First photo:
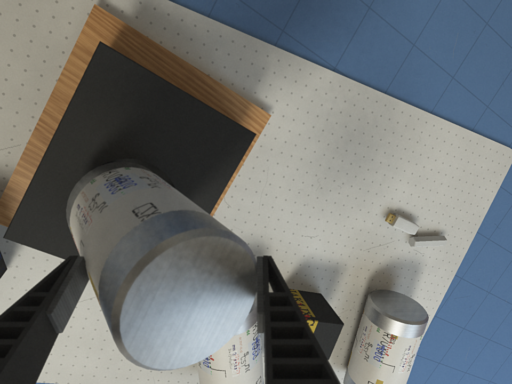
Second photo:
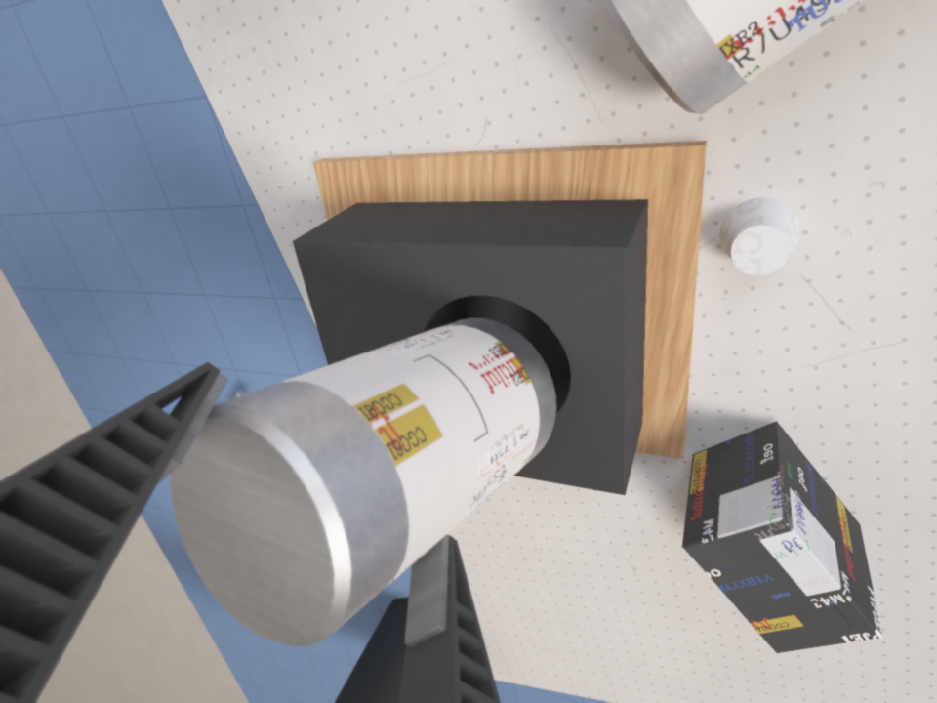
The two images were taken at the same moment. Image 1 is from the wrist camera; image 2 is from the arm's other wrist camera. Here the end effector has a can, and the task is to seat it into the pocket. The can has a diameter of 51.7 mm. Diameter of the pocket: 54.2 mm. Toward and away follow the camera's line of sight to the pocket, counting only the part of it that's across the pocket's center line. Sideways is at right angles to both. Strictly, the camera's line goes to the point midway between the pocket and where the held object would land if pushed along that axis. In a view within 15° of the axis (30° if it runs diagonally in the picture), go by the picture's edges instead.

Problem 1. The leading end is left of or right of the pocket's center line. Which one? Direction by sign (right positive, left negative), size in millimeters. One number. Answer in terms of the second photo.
+2.9
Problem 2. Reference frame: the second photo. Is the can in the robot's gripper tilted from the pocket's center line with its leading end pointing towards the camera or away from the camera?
away
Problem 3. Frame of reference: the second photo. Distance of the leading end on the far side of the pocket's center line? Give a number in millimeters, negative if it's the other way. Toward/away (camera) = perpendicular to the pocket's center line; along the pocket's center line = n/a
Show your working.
The second photo: leading end at (486,393), pocket at (492,367)
The first photo: leading end at (119,207), pocket at (129,205)
Let g be the gap along the axis, d the offset away from the second photo's camera, and s the offset to the right in the second photo
s ≈ 2.9 mm
In the second photo it looks 8.5 mm out along the axis: 0.63 g + 0.78 d - 0.01 s = 8.5
In the first photo it looks 1.9 mm out along the axis: 0.34 g - 0.71 d + 0.61 s = 1.9
Solving: g = 8.6 mm, d = 4.0 mm
So: +4.0
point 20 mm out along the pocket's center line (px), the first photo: (127,218)
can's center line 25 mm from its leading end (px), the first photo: (132,224)
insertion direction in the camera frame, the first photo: [-0.26, -0.30, 0.92]
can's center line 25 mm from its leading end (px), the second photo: (445,417)
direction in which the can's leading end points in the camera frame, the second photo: [0.52, -0.23, 0.83]
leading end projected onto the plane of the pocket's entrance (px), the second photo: (495,379)
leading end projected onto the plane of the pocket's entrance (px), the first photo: (120,202)
